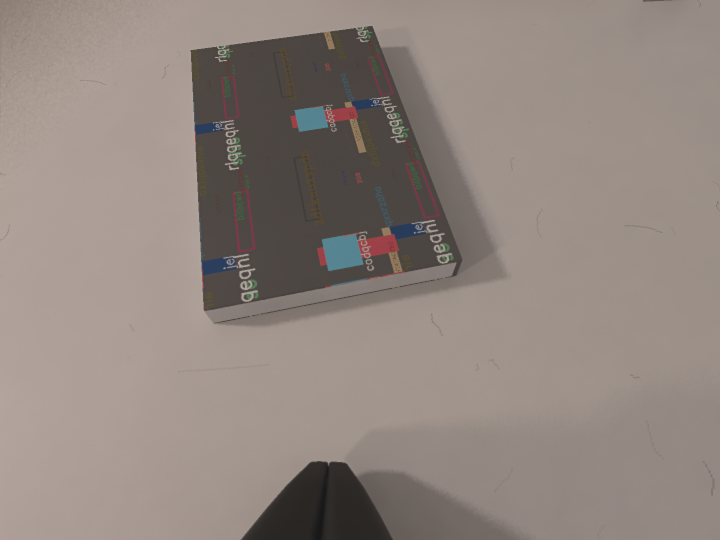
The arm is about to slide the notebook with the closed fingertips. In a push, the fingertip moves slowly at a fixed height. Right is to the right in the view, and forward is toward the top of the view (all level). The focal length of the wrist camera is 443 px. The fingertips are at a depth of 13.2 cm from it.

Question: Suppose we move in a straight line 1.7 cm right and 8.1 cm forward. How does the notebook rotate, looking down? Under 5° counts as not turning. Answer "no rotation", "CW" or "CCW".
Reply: CCW

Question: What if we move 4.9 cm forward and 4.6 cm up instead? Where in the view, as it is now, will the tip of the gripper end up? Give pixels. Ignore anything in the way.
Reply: [324, 246]

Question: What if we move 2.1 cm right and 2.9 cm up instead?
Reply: [407, 455]

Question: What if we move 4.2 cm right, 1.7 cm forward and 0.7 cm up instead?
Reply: [466, 403]
